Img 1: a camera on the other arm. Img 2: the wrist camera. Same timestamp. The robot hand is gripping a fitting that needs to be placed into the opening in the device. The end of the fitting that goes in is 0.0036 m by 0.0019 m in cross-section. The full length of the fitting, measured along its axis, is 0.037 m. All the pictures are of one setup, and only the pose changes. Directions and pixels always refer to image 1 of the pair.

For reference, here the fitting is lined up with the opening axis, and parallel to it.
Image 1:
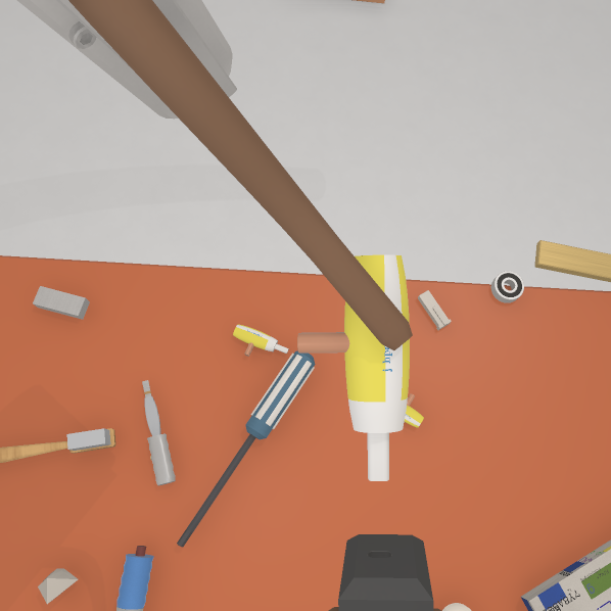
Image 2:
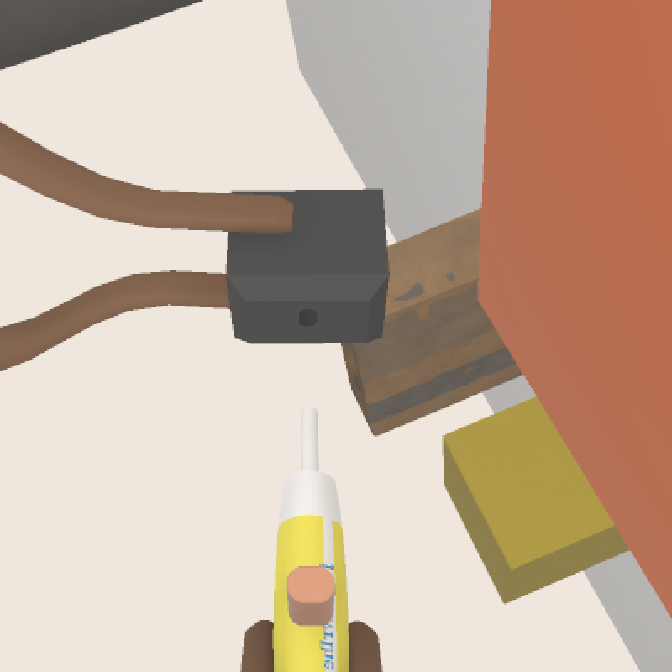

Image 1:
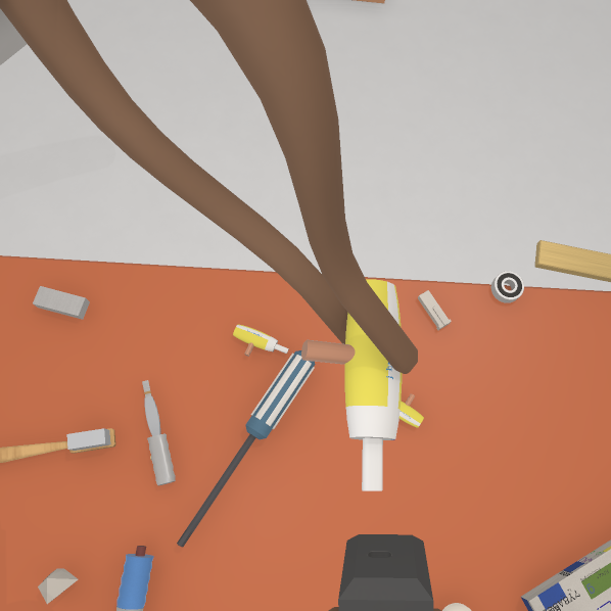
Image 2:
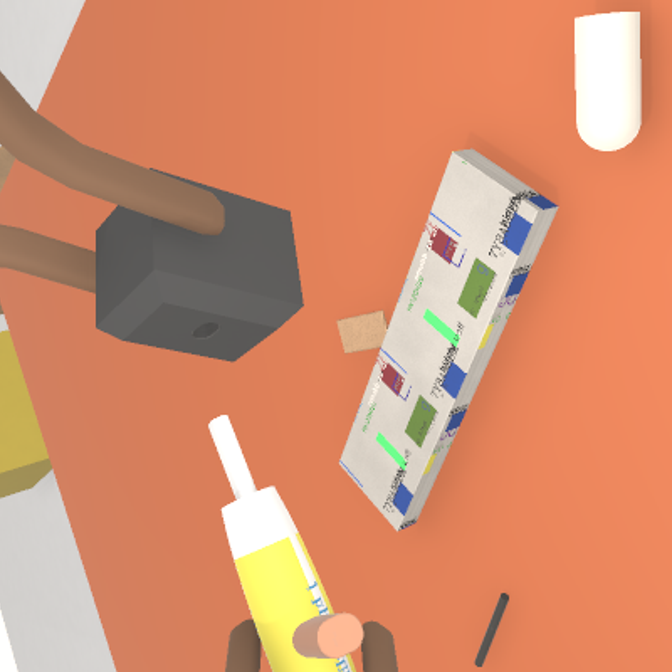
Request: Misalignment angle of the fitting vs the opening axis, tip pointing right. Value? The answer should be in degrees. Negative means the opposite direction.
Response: -1
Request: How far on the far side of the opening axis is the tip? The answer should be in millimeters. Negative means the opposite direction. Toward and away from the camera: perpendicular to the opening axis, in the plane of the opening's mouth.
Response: 0
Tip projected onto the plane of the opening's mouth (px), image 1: [373, 554]
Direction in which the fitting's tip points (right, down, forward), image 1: [-0.02, 0.97, -0.23]

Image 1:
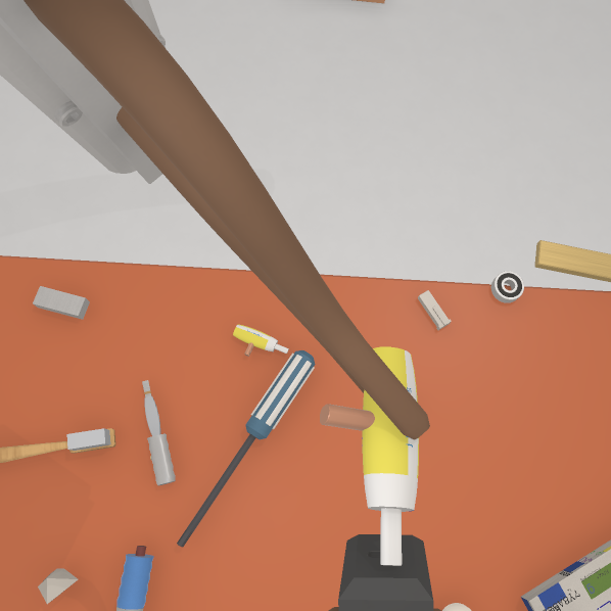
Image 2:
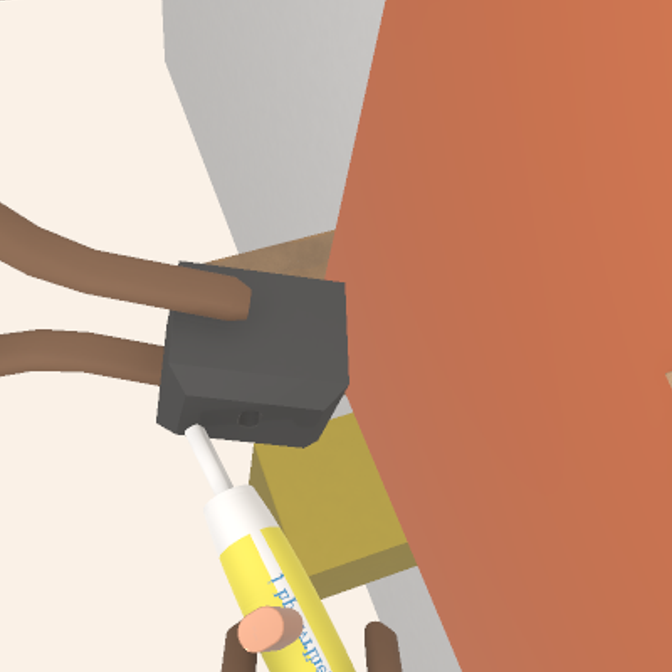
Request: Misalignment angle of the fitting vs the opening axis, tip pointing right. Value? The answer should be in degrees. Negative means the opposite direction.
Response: -1
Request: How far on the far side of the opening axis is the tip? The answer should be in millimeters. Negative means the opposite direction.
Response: -6
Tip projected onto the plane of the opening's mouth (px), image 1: [391, 572]
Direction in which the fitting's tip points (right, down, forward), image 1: [-0.02, 0.93, -0.37]

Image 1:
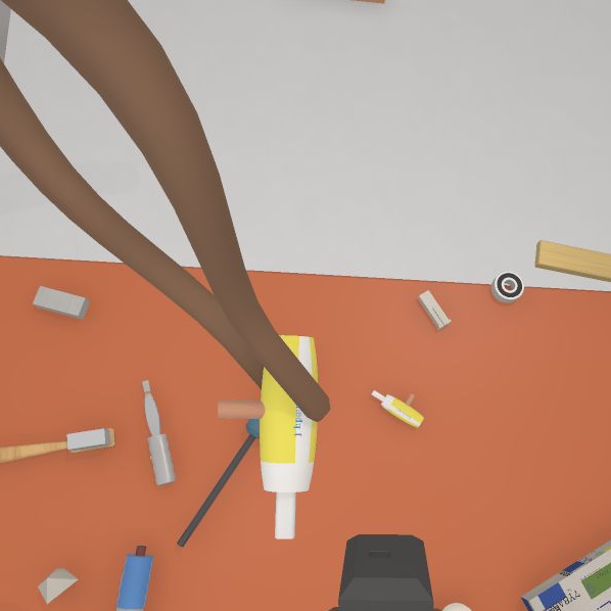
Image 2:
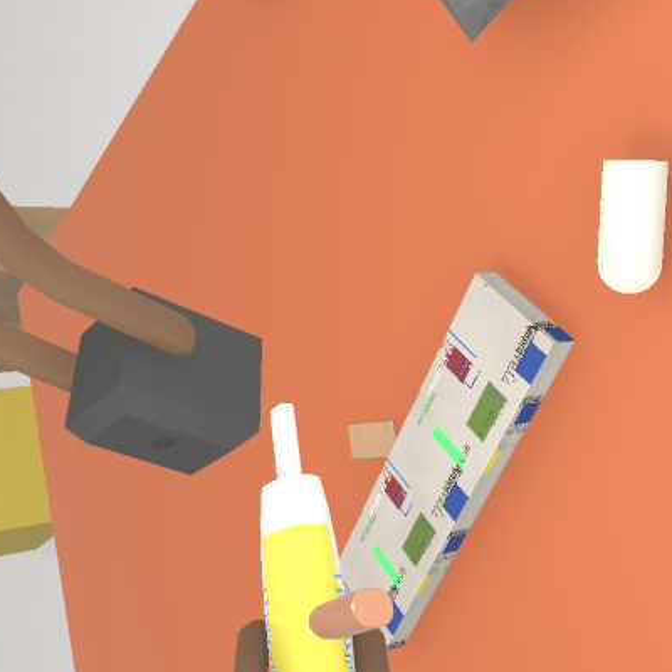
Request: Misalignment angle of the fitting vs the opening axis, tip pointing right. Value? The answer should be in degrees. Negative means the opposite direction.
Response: -3
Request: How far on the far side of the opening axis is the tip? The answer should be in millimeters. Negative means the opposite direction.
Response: 7
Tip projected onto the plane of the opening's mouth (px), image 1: [284, 539]
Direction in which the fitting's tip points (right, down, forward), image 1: [-0.03, 1.00, -0.05]
